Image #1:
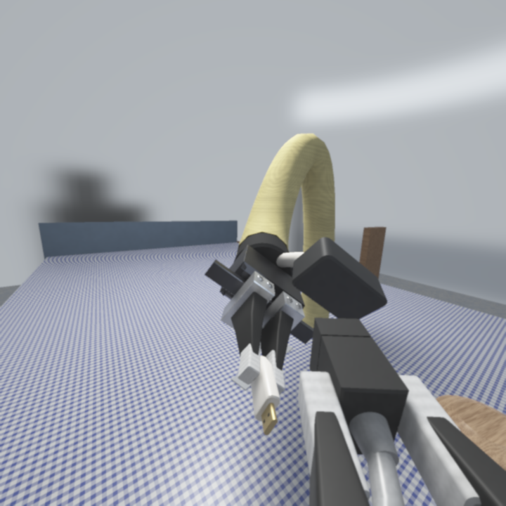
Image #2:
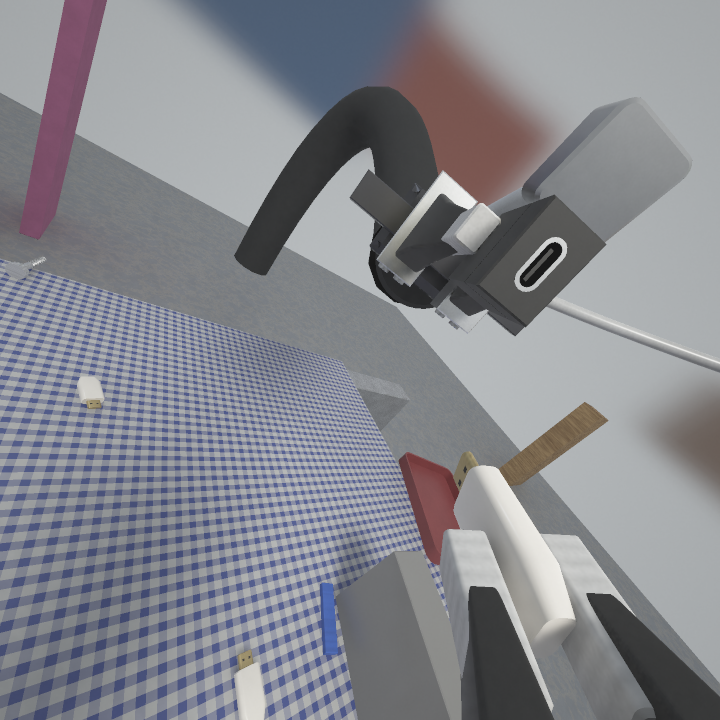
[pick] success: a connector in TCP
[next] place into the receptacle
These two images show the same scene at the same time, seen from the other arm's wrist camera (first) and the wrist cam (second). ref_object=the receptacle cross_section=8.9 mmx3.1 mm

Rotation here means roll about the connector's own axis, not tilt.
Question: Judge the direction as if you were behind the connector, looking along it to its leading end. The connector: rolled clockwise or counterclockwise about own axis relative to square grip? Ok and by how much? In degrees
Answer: 10 degrees clockwise
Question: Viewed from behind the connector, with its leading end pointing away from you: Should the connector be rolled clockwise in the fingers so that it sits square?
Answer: no
